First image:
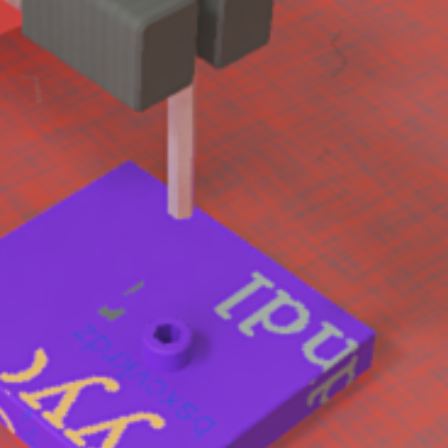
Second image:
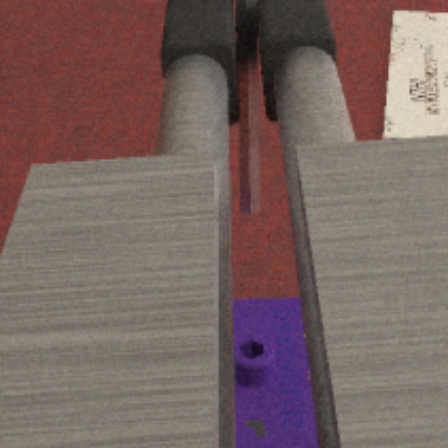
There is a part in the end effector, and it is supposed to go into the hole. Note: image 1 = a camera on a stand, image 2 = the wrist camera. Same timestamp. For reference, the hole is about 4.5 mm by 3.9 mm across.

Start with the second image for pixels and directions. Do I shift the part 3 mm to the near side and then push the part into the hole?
Yes. It's already straight, so go ahead.
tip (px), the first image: (181, 211)
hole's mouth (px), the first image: (167, 333)
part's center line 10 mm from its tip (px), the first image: (181, 153)
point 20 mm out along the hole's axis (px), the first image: (167, 233)
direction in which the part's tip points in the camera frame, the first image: [-0.04, 0.65, 0.76]
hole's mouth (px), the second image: (251, 349)
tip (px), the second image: (250, 208)
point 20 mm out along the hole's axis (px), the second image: (250, 250)
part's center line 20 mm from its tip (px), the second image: (248, 97)
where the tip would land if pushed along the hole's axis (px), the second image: (252, 337)
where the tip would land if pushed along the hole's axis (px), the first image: (180, 344)
